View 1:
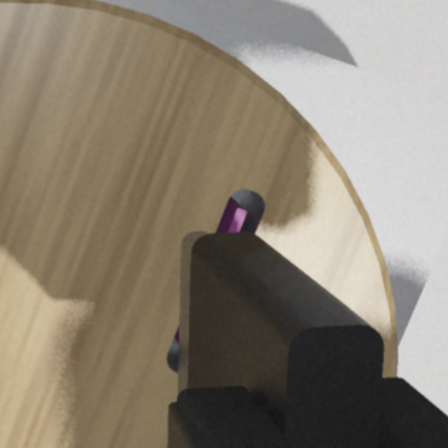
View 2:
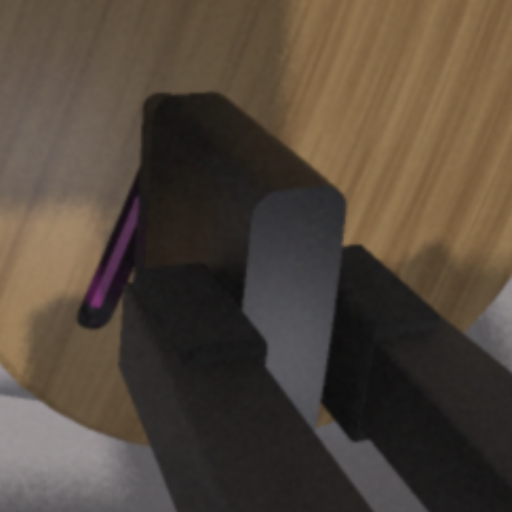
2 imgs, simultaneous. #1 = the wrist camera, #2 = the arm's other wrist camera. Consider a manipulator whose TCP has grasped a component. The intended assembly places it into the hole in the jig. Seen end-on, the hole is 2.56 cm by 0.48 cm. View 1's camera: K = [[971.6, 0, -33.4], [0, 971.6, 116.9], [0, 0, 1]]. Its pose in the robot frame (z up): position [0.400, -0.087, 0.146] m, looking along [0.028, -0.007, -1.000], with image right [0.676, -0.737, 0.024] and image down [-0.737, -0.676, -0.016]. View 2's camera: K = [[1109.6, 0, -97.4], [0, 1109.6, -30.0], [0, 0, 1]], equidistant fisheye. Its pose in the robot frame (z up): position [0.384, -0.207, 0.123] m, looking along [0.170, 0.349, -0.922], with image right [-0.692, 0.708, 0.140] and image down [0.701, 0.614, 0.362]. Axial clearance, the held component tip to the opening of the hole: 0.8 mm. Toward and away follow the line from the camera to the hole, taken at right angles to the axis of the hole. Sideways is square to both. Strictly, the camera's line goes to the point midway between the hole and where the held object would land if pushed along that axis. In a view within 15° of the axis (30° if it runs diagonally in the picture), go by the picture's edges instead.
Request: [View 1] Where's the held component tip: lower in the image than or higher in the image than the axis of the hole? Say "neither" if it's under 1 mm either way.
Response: Lower
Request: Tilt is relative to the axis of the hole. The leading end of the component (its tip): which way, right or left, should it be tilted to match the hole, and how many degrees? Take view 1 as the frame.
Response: Right, 7°
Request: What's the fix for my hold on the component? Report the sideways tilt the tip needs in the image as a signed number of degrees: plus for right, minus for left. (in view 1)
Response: 7°
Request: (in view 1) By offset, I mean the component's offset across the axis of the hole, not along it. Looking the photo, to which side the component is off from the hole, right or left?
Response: Left
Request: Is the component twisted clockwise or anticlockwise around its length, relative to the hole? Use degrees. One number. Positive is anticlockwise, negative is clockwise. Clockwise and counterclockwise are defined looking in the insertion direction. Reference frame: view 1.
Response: 20
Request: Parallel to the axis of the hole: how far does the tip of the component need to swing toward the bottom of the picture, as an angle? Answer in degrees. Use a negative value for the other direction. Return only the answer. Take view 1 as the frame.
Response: 2
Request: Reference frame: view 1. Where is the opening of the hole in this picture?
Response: (215, 283)
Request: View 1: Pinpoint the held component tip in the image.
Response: (195, 325)
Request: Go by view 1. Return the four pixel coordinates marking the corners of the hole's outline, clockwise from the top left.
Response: (233, 185), (269, 197), (197, 379), (162, 367)
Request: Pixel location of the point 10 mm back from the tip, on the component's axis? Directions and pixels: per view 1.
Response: (221, 358)
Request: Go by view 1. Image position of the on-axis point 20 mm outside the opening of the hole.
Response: (256, 341)
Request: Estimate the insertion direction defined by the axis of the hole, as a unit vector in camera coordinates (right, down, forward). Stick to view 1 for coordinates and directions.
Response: [0.03, -0.14, 0.99]
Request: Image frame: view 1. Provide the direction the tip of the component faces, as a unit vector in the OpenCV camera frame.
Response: [-0.08, -0.18, 0.98]
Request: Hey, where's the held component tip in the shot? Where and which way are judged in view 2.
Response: (155, 195)
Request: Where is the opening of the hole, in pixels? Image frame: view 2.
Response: (129, 236)
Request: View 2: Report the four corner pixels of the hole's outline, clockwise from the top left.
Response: (152, 132), (187, 142), (105, 331), (71, 325)
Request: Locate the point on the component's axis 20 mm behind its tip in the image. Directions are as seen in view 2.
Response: (213, 268)
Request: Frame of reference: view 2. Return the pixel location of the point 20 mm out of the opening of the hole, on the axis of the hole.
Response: (202, 317)
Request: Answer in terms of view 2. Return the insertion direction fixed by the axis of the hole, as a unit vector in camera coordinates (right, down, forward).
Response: [-0.20, -0.21, 0.96]
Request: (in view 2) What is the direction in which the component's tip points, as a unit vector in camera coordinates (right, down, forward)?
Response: [-0.08, -0.18, 0.98]
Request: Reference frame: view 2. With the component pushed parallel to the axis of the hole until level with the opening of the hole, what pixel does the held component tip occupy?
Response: (152, 193)
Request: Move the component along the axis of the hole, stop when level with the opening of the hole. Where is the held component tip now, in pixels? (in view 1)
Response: (193, 323)
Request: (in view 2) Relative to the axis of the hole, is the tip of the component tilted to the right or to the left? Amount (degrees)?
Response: 3° right
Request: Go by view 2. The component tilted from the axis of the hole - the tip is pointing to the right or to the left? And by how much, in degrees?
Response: 3° right
